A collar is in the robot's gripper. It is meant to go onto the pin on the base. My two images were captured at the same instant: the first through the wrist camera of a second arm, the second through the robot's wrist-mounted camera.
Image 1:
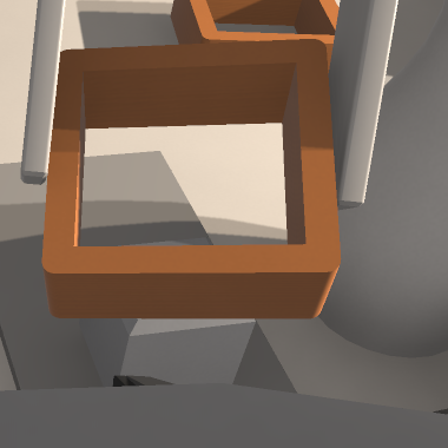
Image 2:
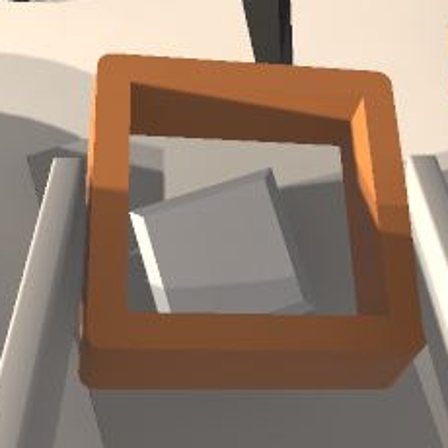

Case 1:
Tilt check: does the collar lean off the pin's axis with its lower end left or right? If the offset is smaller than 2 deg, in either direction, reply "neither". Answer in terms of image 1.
right
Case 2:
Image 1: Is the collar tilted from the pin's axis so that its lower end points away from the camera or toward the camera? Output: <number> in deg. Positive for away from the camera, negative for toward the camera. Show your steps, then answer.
If it were straight, the collar would be seen about 55° from end-on
It's seen about 35° from end-on
Its top leans 55 - 35 = 20° toward the camera, so its lower end points away from the camera
So: 20
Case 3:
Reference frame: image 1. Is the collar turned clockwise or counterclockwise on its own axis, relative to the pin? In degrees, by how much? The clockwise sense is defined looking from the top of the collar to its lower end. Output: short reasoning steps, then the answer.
Across its lower end, its midline runs from [54, 208] to [315, 204]
Matched to the pin, that would run from [58, 240] to [307, 172]
So it's rolled about 17° clockwise
So: clockwise, 17 deg
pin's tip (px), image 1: [173, 276]
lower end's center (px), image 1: [182, 206]
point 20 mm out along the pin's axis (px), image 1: [195, 191]
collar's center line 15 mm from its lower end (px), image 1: [187, 153]
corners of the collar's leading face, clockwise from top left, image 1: [60, 108], [309, 100], [322, 319], [47, 319]
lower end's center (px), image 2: [236, 241]
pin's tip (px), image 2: [222, 258]
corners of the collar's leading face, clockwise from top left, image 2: [90, 105], [365, 121], [398, 390], [77, 389]
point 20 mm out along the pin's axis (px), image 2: [224, 243]
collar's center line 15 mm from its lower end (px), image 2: [254, 195]
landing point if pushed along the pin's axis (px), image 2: [234, 254]
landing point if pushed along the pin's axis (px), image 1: [163, 278]
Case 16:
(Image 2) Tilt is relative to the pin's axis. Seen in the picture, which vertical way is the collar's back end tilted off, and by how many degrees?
Up, 19°
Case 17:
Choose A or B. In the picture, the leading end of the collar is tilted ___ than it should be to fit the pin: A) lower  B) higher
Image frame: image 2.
A
